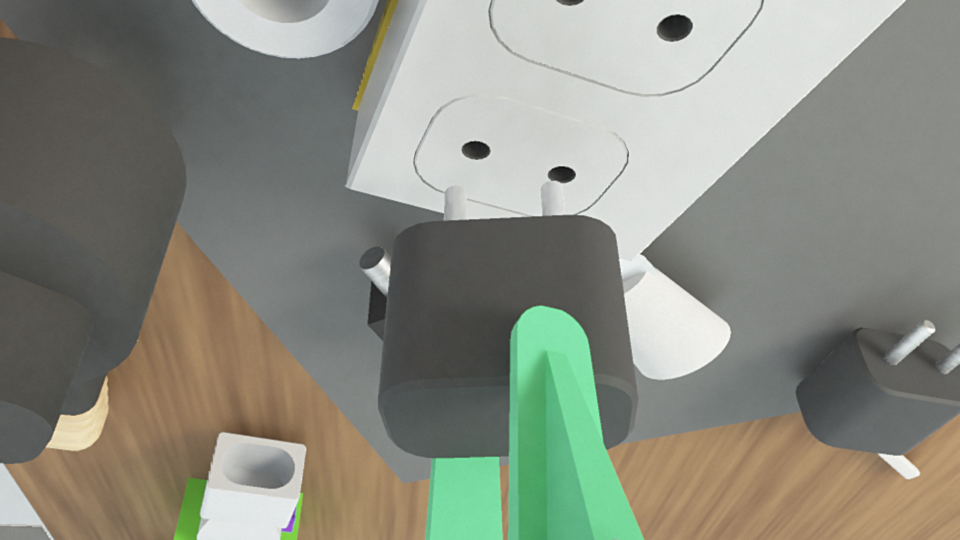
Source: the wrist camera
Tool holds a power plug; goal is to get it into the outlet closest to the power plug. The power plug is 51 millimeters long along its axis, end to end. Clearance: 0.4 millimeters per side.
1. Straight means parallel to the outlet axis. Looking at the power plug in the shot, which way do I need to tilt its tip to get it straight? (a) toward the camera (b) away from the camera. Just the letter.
a
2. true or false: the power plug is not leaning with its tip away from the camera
false
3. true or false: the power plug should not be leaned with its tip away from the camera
true
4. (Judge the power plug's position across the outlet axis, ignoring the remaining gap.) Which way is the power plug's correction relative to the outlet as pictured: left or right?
Right
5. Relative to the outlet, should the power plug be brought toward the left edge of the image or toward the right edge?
It should be brought toward the right edge.
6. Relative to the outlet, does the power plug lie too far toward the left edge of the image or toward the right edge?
It lies too far toward the left edge.
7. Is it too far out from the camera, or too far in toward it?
Too far in toward the camera, 1 mm.
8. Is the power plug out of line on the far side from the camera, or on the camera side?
On the camera side, 1 mm.
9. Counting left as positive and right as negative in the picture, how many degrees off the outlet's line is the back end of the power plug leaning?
-2.6°
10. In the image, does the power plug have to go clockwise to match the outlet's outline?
Yes.
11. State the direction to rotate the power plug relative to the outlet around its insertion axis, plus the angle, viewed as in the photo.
clockwise, 25.4°
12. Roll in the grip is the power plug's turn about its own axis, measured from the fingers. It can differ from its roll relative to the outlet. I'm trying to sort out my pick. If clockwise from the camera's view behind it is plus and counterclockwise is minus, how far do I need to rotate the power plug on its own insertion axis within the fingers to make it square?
25.4°
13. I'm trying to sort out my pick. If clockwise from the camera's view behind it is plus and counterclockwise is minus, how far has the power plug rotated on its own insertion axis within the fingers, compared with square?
-25.4°
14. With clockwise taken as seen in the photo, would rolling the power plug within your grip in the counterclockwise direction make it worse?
Yes
